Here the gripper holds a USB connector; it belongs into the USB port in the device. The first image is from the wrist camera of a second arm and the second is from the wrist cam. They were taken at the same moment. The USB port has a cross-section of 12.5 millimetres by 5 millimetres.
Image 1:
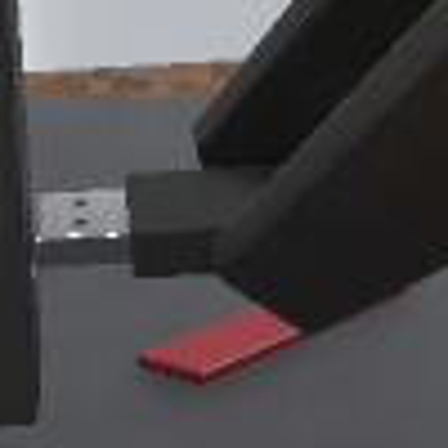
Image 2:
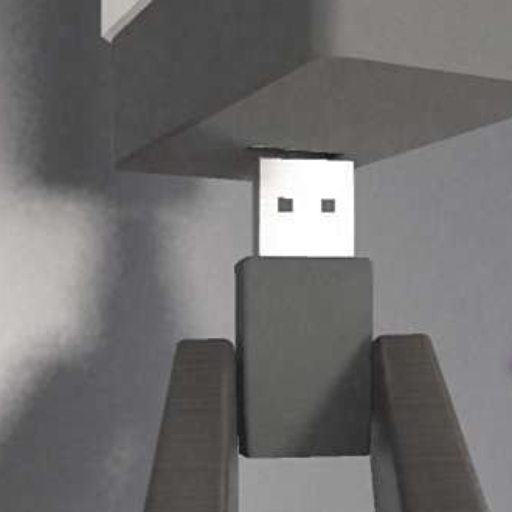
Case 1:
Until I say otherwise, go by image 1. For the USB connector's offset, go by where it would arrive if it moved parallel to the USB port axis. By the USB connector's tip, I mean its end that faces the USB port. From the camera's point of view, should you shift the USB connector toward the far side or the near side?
The near side
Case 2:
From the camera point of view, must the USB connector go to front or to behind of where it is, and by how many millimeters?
To front, 1.7 mm
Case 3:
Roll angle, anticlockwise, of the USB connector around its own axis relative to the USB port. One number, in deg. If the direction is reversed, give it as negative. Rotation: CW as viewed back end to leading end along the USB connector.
15
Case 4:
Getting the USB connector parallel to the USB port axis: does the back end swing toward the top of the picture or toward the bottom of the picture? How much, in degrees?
0°
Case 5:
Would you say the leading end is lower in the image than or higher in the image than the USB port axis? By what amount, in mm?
0.5 mm higher
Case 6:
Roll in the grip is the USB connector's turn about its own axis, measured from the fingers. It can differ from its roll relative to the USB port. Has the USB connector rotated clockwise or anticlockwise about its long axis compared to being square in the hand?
Clockwise
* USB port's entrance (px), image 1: (30, 234)
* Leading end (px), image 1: (37, 230)
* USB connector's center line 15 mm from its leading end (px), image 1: (152, 223)
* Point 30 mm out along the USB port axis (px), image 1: (263, 221)
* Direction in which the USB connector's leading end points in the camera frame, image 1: [-0.99, 0.05, 0.09]
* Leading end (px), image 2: (302, 161)
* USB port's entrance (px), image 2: (289, 153)
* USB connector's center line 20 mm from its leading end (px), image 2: (303, 324)
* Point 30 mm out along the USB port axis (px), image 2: (290, 398)
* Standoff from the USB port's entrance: 0.9 mm
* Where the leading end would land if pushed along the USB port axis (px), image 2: (302, 154)
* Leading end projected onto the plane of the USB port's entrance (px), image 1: (31, 231)
